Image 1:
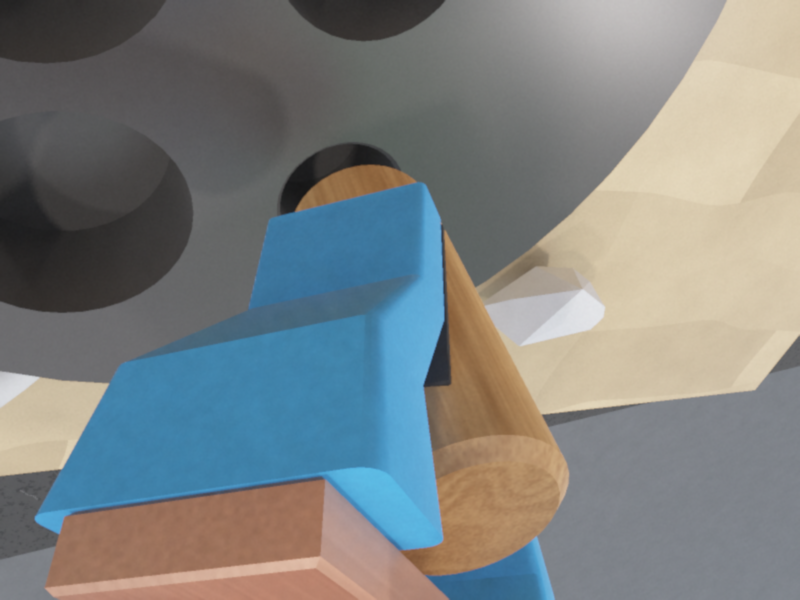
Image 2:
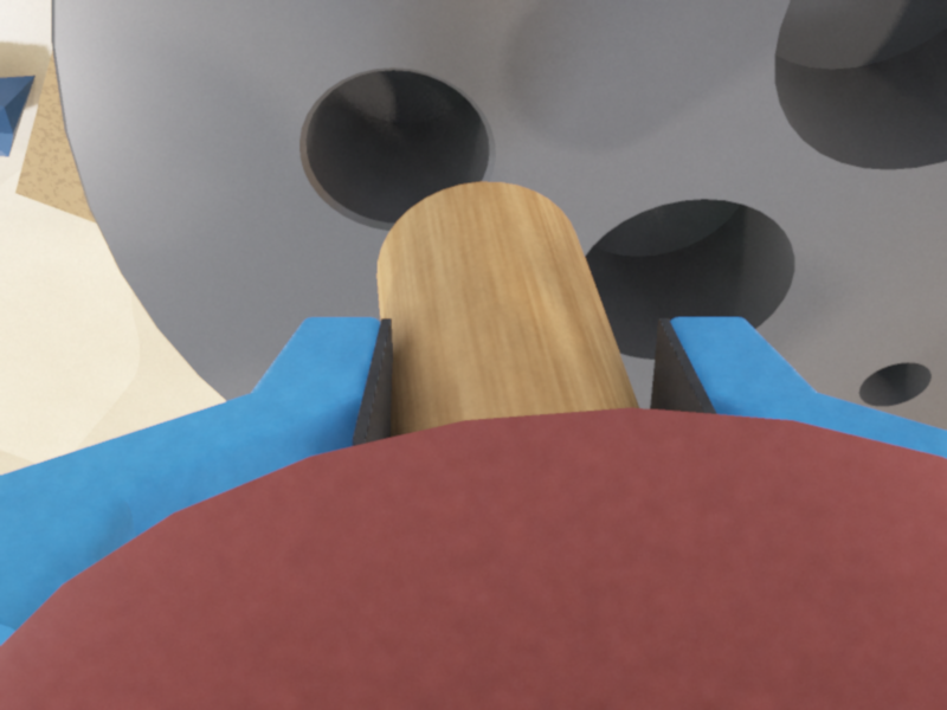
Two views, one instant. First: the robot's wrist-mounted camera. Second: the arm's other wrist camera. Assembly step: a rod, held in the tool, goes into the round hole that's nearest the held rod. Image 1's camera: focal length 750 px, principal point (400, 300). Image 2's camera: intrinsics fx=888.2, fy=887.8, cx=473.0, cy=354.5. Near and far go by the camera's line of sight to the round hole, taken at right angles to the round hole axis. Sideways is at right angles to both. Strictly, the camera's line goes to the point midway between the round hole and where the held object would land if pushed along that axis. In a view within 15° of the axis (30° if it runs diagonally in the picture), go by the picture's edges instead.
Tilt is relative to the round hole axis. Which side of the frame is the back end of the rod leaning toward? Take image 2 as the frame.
Right
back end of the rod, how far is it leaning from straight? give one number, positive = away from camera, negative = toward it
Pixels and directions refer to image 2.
-5°
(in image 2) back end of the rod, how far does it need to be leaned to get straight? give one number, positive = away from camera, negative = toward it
+5°
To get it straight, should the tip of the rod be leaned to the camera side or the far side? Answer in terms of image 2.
Lean it 5° to the camera side.
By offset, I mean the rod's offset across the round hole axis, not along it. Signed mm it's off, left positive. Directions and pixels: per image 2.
-11 mm
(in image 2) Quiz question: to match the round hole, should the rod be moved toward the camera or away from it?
Toward it
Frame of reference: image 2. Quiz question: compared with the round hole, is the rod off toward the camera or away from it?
Away from it
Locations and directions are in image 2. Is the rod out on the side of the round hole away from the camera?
Yes
